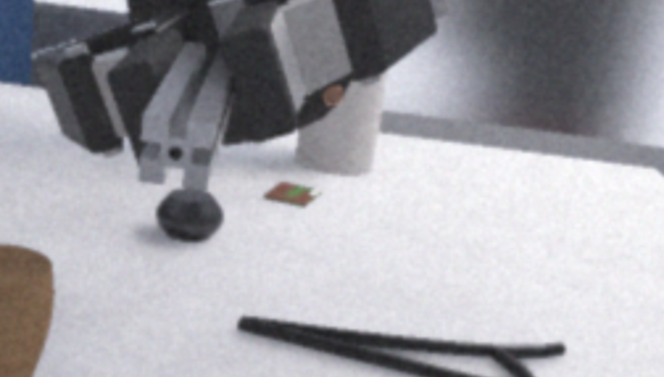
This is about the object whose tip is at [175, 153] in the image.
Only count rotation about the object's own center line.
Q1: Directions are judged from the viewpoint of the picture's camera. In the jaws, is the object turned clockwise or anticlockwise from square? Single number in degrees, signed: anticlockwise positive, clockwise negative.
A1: -24
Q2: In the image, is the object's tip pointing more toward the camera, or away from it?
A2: Toward
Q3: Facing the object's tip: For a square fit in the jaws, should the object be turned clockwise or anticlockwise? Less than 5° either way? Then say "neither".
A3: Anticlockwise
